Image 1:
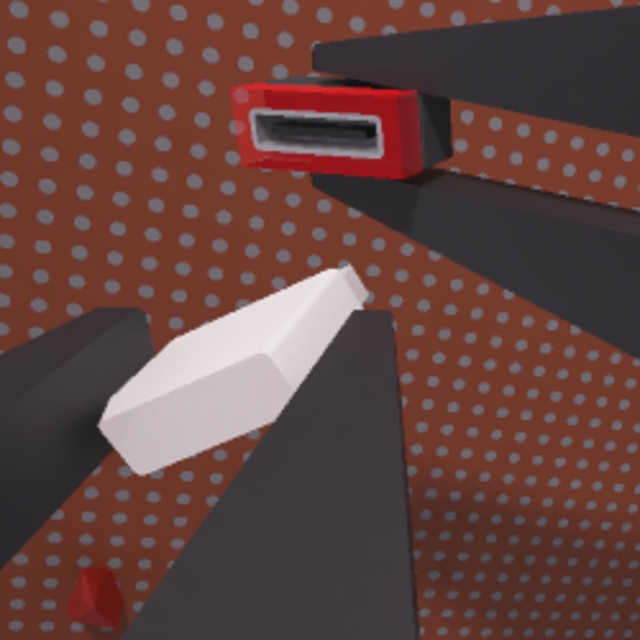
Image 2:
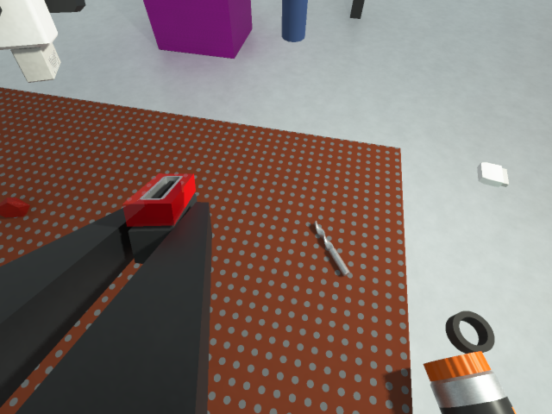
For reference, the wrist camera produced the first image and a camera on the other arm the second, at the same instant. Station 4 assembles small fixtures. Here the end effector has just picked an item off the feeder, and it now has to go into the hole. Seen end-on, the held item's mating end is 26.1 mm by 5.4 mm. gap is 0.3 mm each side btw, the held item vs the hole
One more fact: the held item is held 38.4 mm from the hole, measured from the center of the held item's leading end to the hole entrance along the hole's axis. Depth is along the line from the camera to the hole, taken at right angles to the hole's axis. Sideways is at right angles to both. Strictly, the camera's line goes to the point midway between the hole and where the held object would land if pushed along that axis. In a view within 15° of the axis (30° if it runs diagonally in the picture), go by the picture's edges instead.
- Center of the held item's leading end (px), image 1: (288, 311)
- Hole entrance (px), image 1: (315, 133)
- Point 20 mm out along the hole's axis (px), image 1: (248, 153)
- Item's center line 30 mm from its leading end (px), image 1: (200, 414)
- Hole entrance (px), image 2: (163, 186)
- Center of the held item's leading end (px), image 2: (46, 71)
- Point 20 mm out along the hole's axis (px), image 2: (155, 132)
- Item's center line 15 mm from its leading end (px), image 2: (13, 2)
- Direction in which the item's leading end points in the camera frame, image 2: [0.03, 0.80, 0.60]
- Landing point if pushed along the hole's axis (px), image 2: (83, 204)
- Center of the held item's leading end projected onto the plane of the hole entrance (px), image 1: (407, 241)
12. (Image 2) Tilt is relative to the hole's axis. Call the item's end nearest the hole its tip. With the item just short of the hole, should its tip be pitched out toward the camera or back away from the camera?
Out toward the camera
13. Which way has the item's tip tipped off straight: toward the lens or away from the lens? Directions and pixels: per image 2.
Away from the lens, by 12.1°.
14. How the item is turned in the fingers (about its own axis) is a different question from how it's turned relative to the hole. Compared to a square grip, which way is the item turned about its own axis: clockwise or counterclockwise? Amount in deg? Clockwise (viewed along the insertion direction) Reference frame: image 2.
Counterclockwise, 24.9°
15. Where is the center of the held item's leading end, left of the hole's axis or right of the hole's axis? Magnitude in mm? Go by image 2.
Left, 25.7 mm
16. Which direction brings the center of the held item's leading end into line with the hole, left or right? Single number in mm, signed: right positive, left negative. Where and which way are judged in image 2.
25.7
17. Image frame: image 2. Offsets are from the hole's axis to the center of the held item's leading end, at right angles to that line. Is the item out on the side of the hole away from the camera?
No
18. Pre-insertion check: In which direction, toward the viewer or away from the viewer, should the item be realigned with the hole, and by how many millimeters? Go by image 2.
Away from the viewer, 7.6 mm
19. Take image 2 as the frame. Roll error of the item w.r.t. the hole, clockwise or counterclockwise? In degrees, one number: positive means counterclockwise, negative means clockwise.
24.9
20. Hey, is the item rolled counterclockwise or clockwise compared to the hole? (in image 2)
Counterclockwise
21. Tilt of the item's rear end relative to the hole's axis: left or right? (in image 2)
Left
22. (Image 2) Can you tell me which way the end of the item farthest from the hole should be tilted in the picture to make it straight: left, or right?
Right
